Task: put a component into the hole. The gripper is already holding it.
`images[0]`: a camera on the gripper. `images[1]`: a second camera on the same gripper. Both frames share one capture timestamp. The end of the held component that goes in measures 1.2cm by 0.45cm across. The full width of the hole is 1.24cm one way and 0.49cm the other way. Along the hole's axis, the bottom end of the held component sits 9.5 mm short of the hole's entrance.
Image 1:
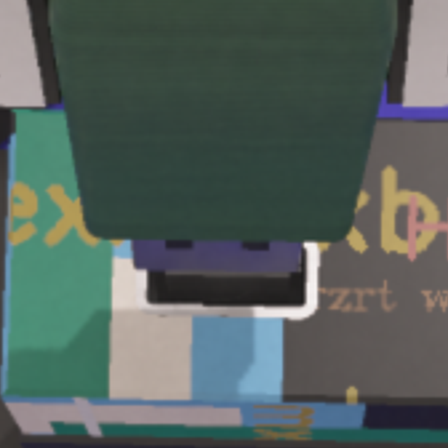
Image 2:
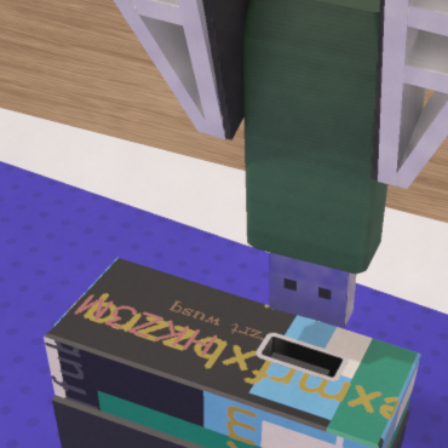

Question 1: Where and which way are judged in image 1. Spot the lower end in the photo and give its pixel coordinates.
x=216, y=242
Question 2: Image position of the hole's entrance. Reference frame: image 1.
x=226, y=275
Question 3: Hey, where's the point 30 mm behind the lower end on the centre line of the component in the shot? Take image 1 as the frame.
x=221, y=55
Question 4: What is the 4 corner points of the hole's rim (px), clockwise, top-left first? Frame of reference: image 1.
x=147, y=242, x=308, y=246, x=306, y=308, x=145, y=304
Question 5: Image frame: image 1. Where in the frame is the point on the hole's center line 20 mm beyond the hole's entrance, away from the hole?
x=218, y=183
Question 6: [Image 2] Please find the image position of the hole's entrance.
x=302, y=356
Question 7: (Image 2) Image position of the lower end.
x=311, y=309
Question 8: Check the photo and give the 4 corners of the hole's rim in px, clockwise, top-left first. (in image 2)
x=272, y=335, x=344, y=359, x=333, y=378, x=260, y=354
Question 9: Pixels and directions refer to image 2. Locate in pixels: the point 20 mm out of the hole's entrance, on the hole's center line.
x=313, y=253
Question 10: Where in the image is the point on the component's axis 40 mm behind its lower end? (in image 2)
x=323, y=45
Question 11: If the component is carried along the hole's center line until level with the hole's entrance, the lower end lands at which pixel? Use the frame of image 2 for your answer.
x=306, y=355
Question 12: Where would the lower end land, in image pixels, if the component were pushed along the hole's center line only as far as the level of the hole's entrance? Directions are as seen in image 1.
x=220, y=281
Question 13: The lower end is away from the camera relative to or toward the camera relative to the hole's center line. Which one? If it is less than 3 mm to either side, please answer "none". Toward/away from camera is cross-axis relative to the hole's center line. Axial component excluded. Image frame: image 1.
none
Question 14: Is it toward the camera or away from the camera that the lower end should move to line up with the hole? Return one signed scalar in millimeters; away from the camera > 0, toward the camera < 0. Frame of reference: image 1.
+0.5
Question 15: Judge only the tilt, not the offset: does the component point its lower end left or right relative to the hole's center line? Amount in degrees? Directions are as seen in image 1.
left, 3 degrees
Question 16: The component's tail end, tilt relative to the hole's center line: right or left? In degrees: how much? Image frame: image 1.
right, 3 degrees
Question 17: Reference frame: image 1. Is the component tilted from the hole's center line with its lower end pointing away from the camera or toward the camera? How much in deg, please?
toward, 1 degree
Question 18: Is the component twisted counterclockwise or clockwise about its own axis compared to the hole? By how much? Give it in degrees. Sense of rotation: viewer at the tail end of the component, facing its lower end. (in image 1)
counterclockwise, 1 degree
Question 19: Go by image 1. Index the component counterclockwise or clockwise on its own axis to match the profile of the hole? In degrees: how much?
clockwise, 1 degree
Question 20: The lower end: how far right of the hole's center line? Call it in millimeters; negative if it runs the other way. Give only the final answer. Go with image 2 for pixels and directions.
+0.6
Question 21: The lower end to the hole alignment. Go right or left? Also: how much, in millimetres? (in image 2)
left, 0.6 mm
